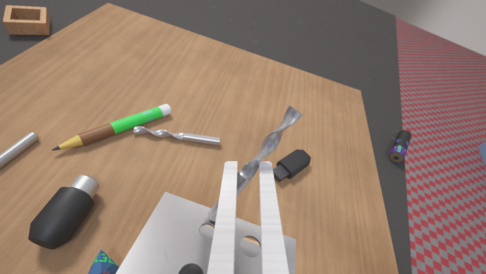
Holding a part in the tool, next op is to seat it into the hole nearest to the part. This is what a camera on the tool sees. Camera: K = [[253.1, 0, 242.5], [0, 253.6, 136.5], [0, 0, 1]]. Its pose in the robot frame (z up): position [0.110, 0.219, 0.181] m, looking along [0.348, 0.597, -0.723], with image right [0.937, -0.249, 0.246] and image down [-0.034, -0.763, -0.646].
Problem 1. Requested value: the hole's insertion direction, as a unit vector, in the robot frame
[-0.08, -0.15, -0.99]
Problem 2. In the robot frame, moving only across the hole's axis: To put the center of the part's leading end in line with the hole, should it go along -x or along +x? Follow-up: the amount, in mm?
-x, 3.2 mm
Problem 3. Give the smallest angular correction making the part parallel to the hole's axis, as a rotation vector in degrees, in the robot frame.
[7, -21, 2]
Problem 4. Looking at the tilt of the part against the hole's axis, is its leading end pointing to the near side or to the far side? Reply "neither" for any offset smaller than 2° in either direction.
Near side
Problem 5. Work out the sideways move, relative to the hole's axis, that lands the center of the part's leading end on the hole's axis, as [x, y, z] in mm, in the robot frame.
[-3.2, -5.8, 1.1]
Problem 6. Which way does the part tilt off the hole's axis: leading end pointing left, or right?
Left
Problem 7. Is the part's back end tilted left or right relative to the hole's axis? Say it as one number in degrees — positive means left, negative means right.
-15
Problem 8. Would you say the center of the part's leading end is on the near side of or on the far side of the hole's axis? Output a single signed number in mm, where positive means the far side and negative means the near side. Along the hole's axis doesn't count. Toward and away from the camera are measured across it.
6.7
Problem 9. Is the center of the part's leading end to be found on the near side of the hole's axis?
No
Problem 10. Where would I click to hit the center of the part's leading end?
[212, 216]
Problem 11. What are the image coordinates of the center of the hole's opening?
[207, 230]
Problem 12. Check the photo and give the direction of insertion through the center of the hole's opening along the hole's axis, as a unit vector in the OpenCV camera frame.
[-0.28, 0.75, 0.60]
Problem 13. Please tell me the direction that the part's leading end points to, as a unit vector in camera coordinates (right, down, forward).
[-0.56, 0.76, 0.33]
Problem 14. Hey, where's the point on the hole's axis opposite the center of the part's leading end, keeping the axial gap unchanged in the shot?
[209, 227]
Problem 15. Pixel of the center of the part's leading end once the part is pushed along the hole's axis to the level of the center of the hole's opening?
[211, 220]
